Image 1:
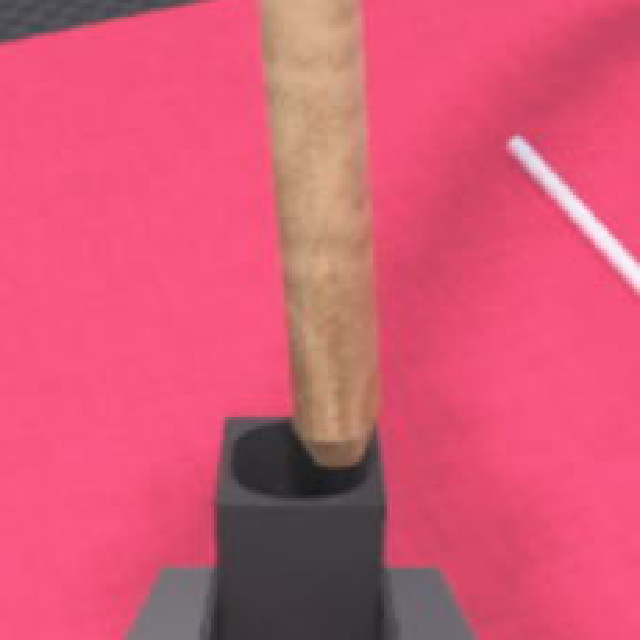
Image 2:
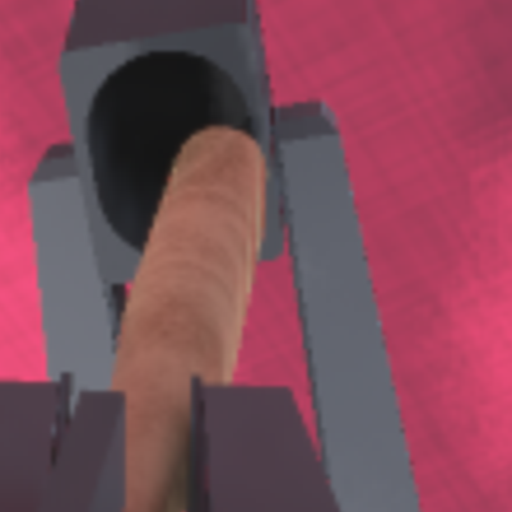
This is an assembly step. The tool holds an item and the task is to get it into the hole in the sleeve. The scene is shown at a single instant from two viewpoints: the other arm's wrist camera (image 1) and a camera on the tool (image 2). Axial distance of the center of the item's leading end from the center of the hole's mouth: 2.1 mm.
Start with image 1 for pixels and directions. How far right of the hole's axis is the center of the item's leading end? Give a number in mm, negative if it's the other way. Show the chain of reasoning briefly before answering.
Leading end at (340,450), hole at (300,458)
Gap along the axis ≈ 2.1 mm
Pushed straight in, it lands at (340,468)
Its miss has a component of 40.1 px right
Scale that way ≈ 9.44 px/mm
Offset = 40.1 / 9.44 = 4.2 mm
=> 4.2
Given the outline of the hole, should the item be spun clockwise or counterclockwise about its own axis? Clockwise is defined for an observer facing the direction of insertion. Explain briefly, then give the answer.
Across its leading end, its midline runs from (317,450) to (363,451)
Matched to the hole, that would run from (317,452) to (363,449)
So it's rolled about 11° clockwise
=> Counterclockwise
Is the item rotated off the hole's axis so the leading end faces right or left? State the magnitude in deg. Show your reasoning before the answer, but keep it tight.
Leading end at (340,450)
30 mm back along its center line: (319,153)
If it were straight, that would be at (347,152)
The difference has a component of 27.4 px left
At about 10.86 px/mm, that's 27.4 / 10.86 = 2.5 mm
Its rear end leans asin(2.5 / 30) = 5° that way, so its leading end points right
=> Right, 5°
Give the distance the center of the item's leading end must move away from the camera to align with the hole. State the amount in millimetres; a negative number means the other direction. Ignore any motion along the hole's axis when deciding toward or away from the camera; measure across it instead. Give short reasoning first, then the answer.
Image 1: leading end at (340,450), hole at (300,458)
Image 2: leading end at (223,184), hole at (173,157)
Let g be the gap along the axis, d the offset away from image 1's camera, and s the offset to the right in image 1
s ≈ 4.2 mm
In image 1 it looks 0.8 mm out along the axis: 0.91 g + 0.42 d - 0.01 s = 0.8
In image 2 it looks 2.1 mm out along the axis: 0.28 g - 0.94 d - 0.22 s = 2.1
Solving: g = 2.1 mm, d = -2.6 mm
=> 2.6
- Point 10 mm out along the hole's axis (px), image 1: (300,369)
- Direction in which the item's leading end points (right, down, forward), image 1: [0.09, 0.83, 0.54]
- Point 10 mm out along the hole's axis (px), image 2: (170,189)
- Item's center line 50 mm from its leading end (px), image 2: (163,403)
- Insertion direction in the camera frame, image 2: [0.08, -0.41, 0.91]
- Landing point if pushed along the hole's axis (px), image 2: (223,177)
